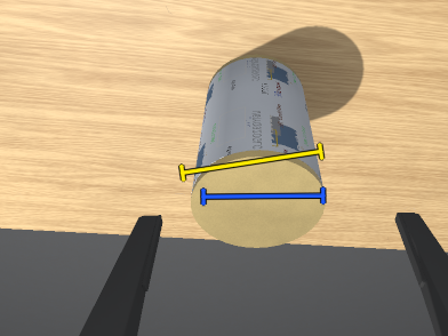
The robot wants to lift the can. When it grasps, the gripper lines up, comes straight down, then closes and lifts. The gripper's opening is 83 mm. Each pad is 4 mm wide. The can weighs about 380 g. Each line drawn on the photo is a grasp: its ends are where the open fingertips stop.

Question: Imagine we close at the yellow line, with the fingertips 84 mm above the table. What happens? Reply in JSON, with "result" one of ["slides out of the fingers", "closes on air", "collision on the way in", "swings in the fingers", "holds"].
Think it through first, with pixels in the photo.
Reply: Open fingertips: (182, 172) and (320, 151)
Way in: clear.
The fingers overlap it by 26 mm from their tips.
Width at the pads: 71 mm
Once gripped, the pads press on it about 15° from head-on.
Weight: about 380 g
Center of mass: (256, 143), 10 mm horizontally from the middle of where it's gripped
The pads can hold that.
Answer: {"result": "holds"}
